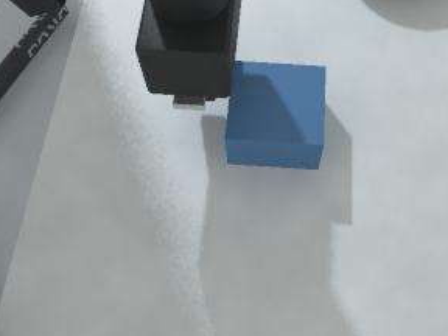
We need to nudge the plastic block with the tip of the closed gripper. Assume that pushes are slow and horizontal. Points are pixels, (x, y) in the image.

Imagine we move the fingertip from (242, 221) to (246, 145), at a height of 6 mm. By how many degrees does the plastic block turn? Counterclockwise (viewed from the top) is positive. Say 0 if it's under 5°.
-17
